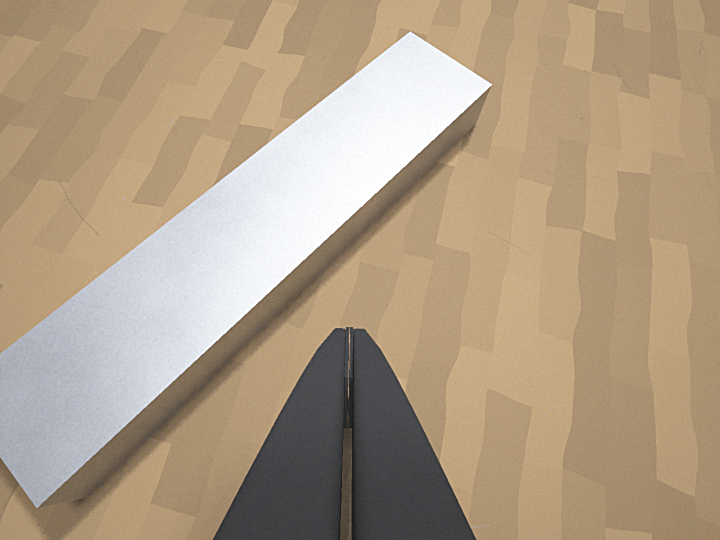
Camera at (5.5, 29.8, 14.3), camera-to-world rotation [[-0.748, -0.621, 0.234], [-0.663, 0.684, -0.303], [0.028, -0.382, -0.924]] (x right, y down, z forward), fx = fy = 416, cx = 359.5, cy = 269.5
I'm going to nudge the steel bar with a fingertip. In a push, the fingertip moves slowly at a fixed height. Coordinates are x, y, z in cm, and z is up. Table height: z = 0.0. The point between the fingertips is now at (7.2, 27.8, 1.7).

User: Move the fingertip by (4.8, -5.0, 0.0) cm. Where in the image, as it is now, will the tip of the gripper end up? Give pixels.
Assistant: (343, 161)

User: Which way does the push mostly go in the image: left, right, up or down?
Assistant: up

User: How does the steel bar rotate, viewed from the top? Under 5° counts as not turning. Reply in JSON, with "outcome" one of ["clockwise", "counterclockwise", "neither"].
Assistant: {"outcome": "counterclockwise"}

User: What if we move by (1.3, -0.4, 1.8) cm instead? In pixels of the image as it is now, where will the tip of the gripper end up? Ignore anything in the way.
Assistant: (324, 293)
